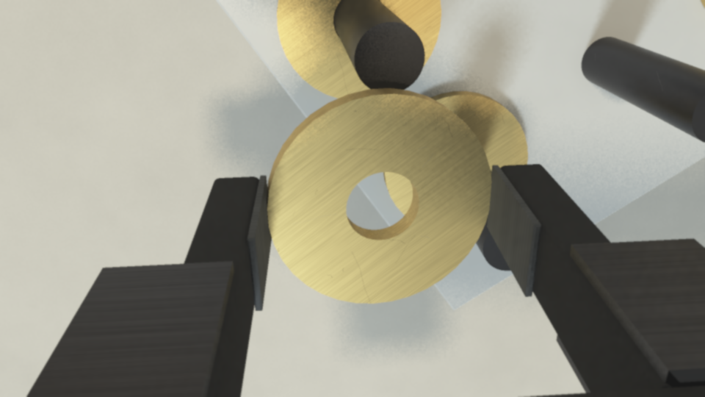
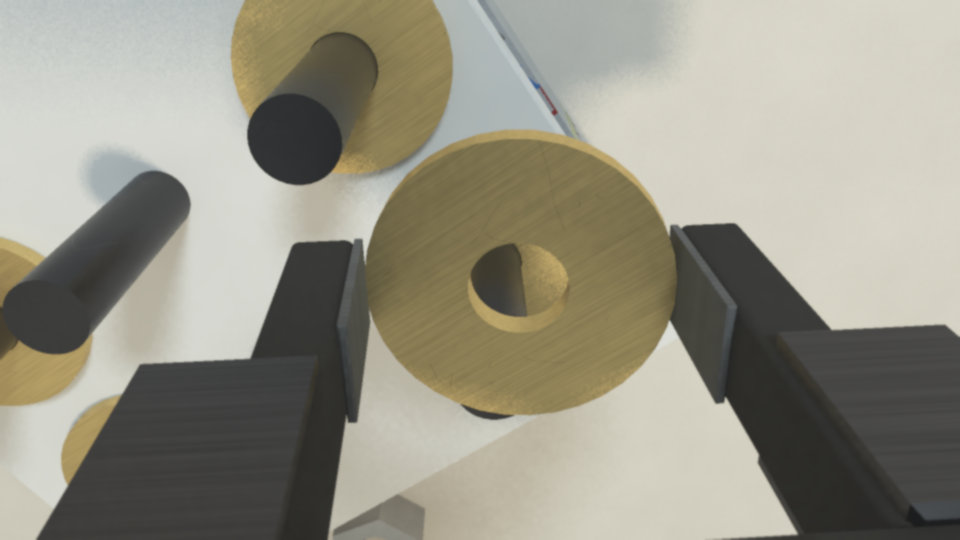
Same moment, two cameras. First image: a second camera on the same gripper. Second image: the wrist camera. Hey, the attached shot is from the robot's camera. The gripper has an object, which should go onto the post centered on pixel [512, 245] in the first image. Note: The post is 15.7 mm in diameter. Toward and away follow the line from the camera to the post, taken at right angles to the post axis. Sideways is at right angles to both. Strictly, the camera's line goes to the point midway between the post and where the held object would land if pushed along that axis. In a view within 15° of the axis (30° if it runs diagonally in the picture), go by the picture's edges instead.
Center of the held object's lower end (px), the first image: (377, 197)
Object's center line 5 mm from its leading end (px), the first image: (383, 206)
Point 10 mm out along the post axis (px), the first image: (526, 265)
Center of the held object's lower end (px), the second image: (519, 274)
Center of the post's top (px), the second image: (294, 140)
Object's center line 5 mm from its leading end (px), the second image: (518, 288)
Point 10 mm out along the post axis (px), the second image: (281, 159)
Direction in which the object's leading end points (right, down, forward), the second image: [0.07, -0.45, 0.89]
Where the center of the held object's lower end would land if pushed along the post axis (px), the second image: (516, 250)
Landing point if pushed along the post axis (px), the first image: (371, 180)
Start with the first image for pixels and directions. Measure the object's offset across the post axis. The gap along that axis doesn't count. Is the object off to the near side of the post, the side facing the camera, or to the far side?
near
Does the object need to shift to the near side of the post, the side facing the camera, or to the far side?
far
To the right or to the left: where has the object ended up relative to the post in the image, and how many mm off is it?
To the left, 23 mm
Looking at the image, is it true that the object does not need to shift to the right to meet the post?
No
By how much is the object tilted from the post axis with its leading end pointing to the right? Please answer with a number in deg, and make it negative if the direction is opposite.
-4
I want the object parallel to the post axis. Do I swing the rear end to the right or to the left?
Left
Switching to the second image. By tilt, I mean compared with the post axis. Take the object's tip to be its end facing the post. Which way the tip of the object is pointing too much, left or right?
It points too much to the right.
